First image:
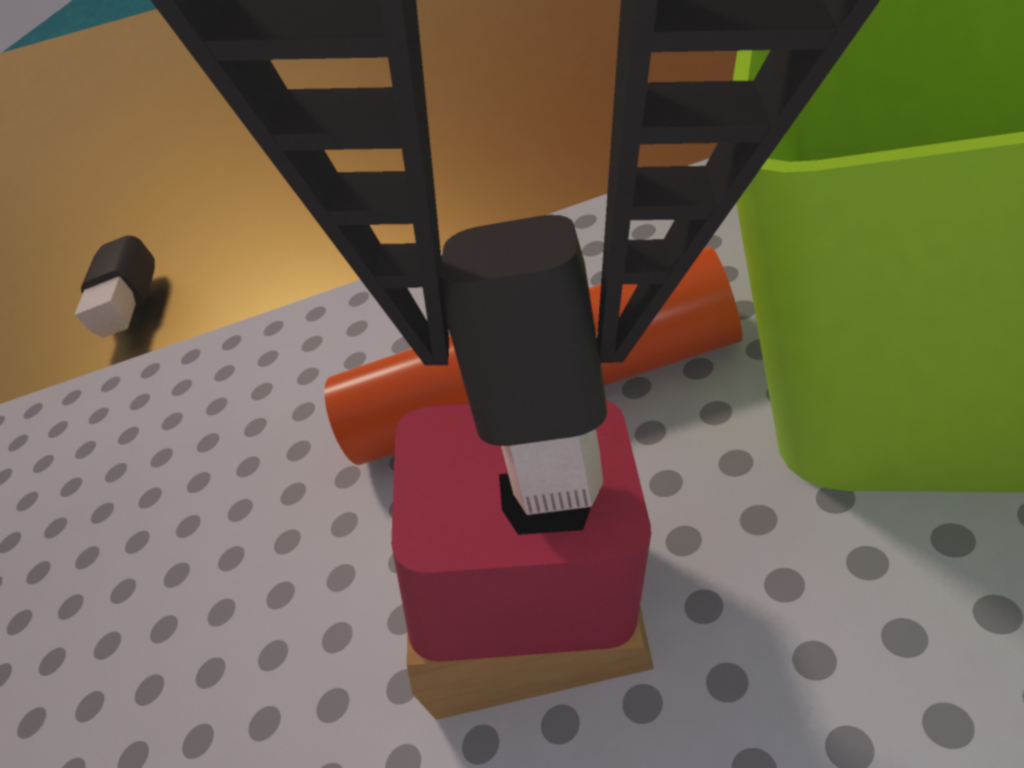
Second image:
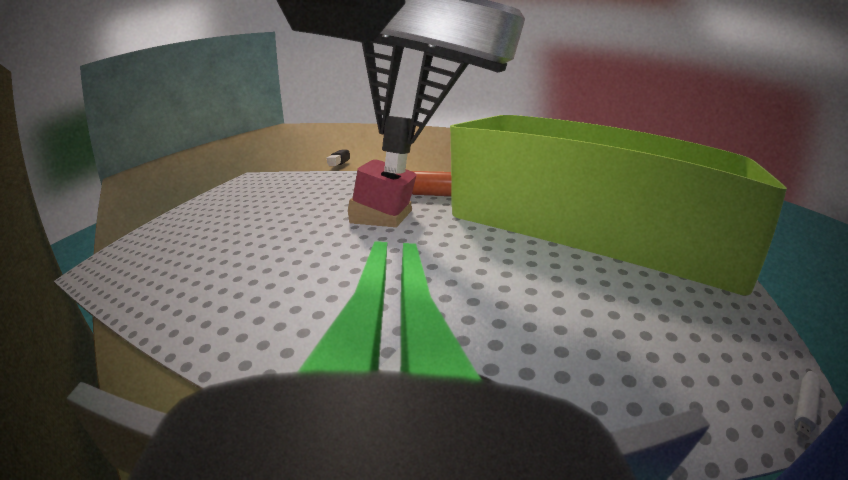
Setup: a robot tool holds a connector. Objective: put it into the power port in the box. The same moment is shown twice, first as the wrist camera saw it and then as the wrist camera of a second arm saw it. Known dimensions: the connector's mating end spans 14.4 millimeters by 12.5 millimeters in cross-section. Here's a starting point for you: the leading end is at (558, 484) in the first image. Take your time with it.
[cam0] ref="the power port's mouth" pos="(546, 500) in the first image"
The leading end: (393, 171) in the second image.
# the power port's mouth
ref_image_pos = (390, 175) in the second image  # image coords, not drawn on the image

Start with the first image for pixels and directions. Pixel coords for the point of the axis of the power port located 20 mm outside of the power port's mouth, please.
(547, 413)
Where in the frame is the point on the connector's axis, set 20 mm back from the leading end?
(536, 384)
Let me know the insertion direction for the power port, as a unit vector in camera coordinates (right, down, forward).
[0.02, 0.73, 0.68]
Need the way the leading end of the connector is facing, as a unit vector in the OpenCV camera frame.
[0.19, 0.80, 0.57]
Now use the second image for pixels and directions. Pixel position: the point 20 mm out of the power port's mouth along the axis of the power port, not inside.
(395, 151)
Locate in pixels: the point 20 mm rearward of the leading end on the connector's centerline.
(396, 146)
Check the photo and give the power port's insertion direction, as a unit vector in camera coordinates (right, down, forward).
[-0.24, 0.82, 0.51]
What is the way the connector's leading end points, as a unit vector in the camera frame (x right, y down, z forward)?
[-0.13, 0.92, 0.36]
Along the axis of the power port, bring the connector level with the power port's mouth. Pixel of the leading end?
(392, 176)
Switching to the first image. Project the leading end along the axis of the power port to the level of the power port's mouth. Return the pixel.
(557, 499)
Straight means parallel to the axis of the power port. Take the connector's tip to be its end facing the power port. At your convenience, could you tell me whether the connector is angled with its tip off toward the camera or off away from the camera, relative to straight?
Toward
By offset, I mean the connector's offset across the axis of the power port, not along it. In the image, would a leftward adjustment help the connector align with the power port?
Yes
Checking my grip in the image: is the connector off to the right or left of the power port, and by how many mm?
Right, 2 mm
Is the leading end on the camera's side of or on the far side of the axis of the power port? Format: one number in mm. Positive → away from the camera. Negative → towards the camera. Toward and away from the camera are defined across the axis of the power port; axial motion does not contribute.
0
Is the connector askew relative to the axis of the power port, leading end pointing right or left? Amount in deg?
10 degrees right
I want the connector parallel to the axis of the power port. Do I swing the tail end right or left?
right
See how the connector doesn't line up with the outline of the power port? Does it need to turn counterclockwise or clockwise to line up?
counterclockwise
